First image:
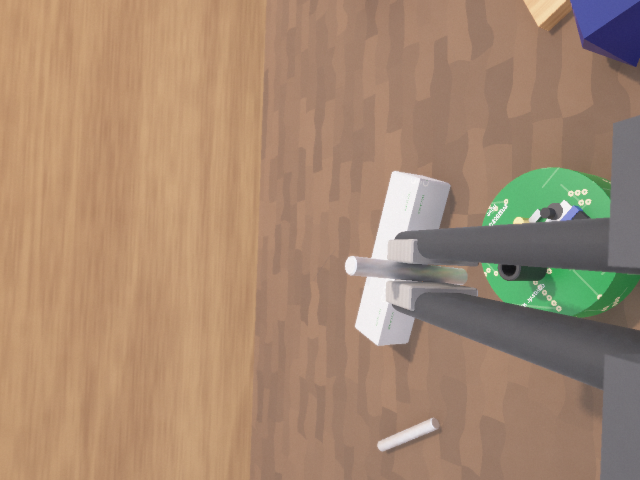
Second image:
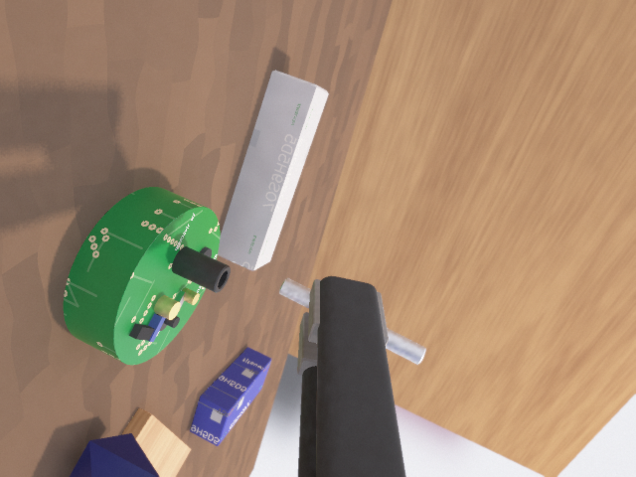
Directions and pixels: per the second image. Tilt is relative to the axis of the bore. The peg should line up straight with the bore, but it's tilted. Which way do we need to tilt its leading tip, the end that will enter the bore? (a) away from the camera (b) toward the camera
a
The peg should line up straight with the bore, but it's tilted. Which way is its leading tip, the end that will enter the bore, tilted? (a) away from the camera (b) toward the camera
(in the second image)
b
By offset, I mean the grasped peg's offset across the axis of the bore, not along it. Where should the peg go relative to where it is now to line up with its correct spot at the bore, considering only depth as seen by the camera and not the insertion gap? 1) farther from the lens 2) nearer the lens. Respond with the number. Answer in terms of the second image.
2
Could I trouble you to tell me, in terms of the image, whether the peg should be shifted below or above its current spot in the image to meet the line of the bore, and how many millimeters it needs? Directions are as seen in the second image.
Below, 6.0 mm
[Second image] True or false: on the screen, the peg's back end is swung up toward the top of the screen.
False
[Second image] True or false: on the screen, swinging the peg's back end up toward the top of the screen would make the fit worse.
False
